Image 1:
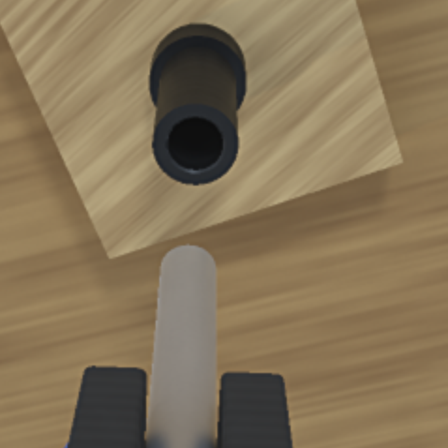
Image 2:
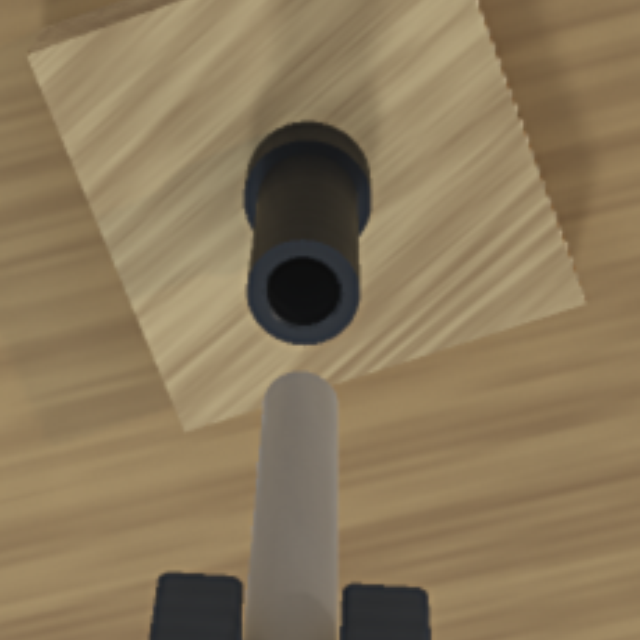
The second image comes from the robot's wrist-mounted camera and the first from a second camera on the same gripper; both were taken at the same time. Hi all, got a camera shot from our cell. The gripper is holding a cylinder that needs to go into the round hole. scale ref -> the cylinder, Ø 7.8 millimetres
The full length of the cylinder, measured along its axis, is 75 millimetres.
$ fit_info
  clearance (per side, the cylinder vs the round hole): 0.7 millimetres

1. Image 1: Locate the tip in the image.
(188, 269)
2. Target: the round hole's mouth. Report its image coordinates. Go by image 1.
(195, 145)
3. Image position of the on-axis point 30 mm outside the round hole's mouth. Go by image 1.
(192, 227)
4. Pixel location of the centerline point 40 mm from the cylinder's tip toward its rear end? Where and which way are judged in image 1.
(180, 445)
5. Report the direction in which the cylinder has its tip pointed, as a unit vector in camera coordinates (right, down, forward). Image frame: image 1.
[0.03, -0.53, 0.84]
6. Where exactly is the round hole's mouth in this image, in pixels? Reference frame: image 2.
(303, 293)
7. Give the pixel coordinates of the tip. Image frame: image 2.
(300, 405)
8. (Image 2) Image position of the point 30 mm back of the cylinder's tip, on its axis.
(292, 584)
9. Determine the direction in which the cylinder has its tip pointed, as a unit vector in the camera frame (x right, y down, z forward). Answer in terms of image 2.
[0.05, -0.21, 0.98]
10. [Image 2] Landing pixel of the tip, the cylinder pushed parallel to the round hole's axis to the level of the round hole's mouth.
(306, 262)
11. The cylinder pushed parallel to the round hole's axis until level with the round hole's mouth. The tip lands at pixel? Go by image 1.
(192, 168)
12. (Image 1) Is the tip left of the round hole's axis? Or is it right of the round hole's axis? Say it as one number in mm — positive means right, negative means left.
-0.3
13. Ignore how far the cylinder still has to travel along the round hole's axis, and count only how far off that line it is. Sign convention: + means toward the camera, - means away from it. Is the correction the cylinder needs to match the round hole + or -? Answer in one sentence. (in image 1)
The correction is +.
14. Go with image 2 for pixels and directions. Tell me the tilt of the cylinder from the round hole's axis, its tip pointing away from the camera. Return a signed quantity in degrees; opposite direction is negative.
0
